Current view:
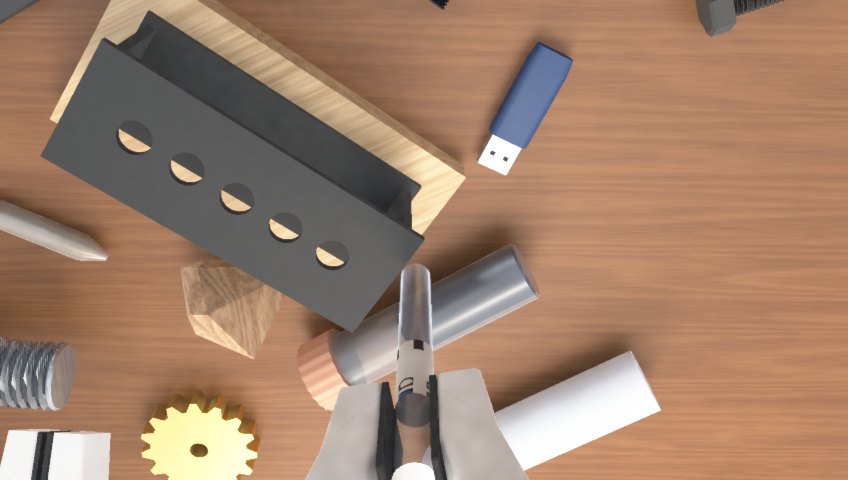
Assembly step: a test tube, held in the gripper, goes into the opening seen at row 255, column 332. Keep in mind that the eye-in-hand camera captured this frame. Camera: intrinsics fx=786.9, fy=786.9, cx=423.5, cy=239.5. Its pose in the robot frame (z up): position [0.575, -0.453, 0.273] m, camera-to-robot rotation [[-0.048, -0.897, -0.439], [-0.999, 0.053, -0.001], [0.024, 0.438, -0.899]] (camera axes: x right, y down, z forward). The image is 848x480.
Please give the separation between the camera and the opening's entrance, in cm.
24.3 cm
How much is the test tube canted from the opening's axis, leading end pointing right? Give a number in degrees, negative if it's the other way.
1
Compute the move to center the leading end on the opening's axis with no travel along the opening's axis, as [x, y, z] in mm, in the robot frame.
[4.5, 25.3, 0.0]
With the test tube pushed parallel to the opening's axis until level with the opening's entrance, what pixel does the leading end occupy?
(415, 264)
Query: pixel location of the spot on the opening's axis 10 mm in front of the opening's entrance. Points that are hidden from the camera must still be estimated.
(329, 270)
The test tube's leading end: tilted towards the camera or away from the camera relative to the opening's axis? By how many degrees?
Away, 4°
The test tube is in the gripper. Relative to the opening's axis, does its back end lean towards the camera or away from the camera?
Towards
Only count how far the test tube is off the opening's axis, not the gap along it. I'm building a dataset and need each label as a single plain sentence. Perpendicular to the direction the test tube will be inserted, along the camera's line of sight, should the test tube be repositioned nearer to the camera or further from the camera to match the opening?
It should be repositioned nearer to the camera.
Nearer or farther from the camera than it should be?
farther
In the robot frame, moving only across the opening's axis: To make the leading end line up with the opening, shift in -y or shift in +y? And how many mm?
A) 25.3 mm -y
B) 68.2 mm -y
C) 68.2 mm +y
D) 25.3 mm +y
D
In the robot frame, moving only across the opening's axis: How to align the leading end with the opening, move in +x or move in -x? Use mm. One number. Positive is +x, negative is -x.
4.5
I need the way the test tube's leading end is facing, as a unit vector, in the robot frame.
[-0.07, -0.01, -1.00]
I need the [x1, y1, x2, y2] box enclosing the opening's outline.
[315, 240, 348, 270]
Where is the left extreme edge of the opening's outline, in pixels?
(315, 254)
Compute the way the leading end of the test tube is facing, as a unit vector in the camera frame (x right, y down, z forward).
[-0.01, -0.38, 0.93]
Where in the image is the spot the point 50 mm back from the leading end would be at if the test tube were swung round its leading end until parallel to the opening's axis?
(418, 373)
